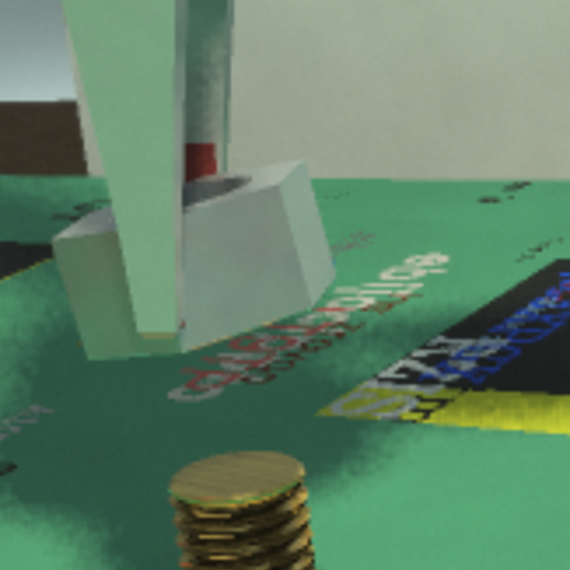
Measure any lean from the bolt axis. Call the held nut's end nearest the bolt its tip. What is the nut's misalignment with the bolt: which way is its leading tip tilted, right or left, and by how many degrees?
Right, 8 degrees
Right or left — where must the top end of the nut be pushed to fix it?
It must be pushed to the right.
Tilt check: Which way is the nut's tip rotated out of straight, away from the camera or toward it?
The tip is rotated 5° toward the camera.
